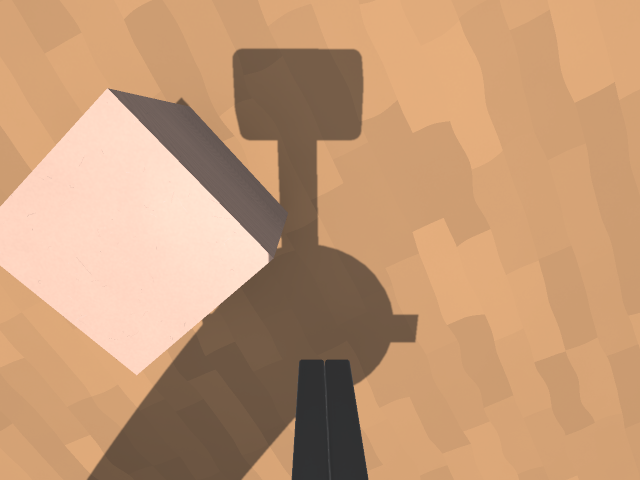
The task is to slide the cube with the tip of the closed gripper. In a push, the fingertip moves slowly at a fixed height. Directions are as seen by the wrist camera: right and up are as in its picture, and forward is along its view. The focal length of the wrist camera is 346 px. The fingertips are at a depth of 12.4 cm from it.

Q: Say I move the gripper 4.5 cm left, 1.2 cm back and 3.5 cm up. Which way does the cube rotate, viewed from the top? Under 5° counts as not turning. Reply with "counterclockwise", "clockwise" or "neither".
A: clockwise
